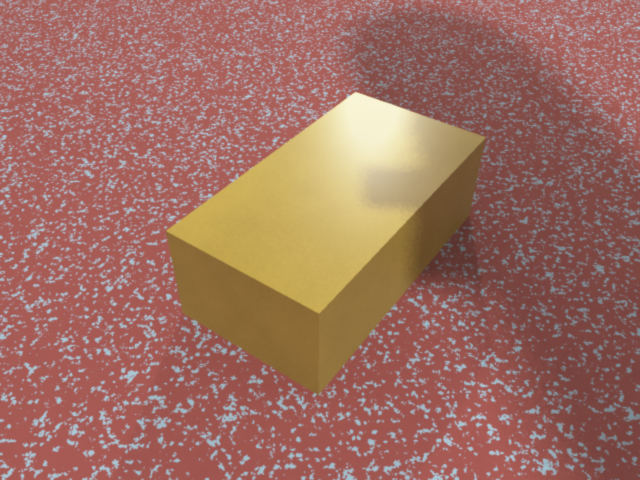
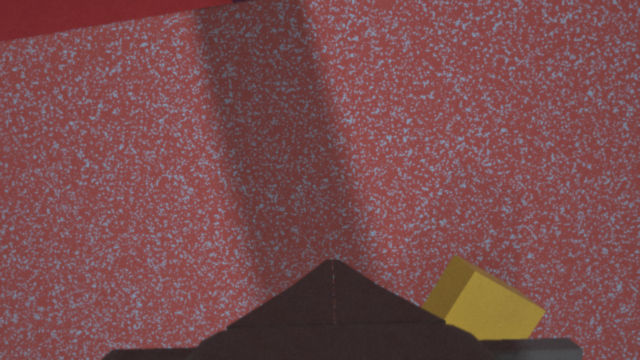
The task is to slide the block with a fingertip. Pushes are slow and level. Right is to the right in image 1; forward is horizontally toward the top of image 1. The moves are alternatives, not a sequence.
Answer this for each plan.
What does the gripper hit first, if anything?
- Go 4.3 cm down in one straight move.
Nothing
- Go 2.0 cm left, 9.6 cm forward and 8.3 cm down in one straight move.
Nothing
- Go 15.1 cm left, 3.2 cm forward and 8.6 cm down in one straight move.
Nothing
